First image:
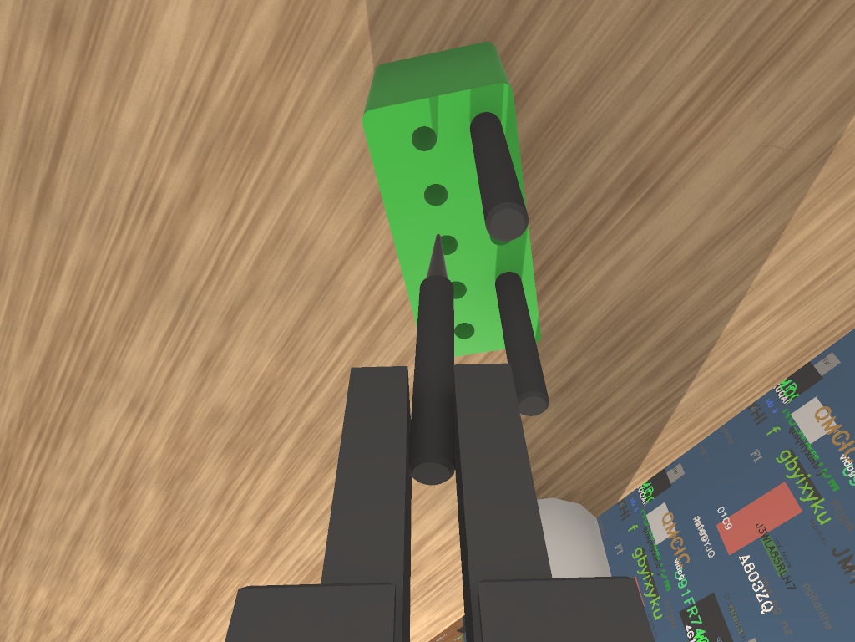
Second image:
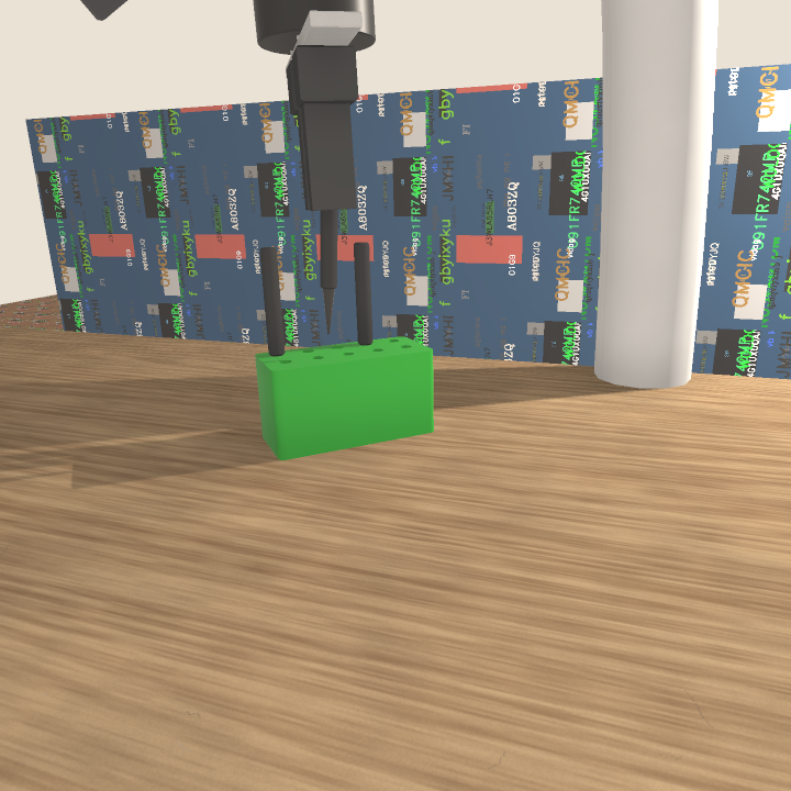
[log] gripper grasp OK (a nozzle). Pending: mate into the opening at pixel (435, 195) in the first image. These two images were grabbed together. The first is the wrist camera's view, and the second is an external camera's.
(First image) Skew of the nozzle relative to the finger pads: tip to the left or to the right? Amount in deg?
right, 3 degrees
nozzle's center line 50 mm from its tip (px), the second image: (328, 244)
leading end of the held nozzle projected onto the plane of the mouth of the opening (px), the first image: (437, 216)
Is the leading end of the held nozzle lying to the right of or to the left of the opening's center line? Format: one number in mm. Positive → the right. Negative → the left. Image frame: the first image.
0
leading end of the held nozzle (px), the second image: (328, 334)
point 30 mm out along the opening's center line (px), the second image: (313, 305)
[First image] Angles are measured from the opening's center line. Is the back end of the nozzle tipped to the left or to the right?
left
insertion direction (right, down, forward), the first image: [0.00, -0.60, 0.80]
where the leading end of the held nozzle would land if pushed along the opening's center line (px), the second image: (329, 356)
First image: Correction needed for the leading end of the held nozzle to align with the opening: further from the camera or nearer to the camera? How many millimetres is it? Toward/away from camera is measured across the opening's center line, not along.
nearer, 8 mm
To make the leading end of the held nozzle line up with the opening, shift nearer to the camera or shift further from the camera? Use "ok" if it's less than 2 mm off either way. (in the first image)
nearer
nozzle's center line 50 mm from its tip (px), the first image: (435, 344)
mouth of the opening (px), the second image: (316, 357)
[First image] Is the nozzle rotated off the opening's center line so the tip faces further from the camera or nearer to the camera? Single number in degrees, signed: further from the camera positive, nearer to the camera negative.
-3
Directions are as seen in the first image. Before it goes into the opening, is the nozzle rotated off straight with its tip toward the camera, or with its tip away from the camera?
It's rotated with its tip toward the camera.
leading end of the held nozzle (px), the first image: (438, 236)
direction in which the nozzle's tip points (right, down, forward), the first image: [0.03, -0.64, 0.77]
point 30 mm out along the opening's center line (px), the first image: (437, 241)
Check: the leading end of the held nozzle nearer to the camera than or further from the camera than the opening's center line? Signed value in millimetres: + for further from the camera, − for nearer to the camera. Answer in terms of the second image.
+1
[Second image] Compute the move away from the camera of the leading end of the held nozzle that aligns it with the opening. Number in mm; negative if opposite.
-1
